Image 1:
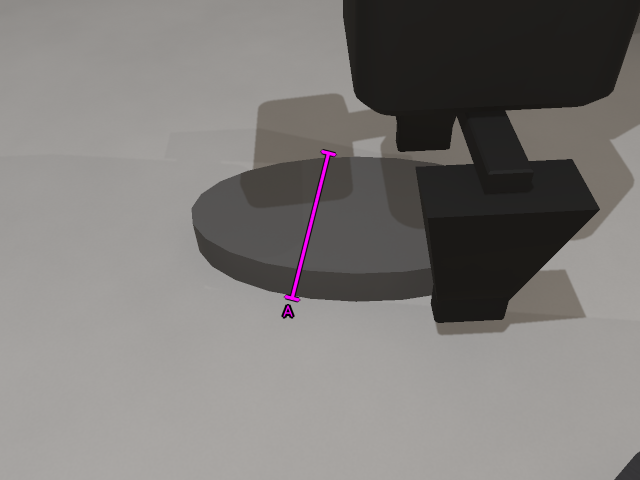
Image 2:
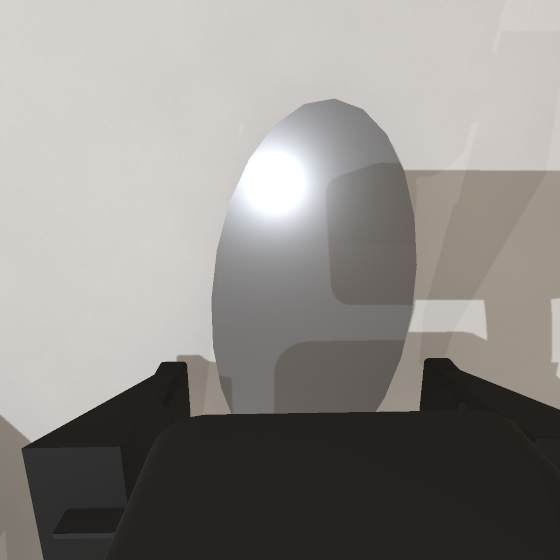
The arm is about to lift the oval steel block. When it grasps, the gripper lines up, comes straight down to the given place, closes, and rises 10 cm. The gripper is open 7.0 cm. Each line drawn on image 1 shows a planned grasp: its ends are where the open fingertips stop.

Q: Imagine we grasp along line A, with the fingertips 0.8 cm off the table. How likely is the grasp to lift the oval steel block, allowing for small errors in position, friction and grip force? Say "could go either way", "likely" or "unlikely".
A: likely
